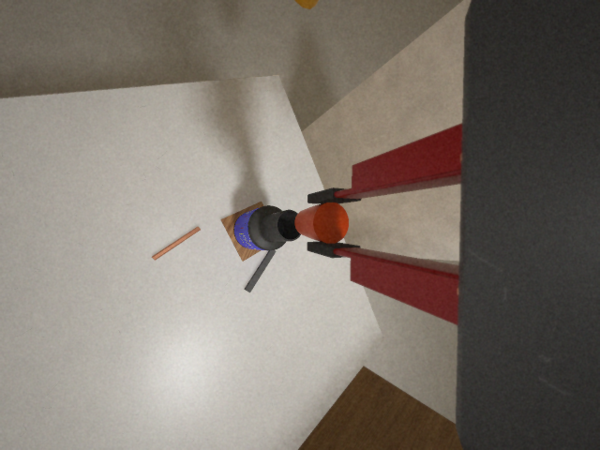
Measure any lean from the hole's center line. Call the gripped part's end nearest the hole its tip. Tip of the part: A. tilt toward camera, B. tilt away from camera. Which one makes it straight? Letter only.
A
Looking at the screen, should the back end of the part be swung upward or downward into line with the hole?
upward
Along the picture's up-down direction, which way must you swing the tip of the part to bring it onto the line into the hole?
Downward
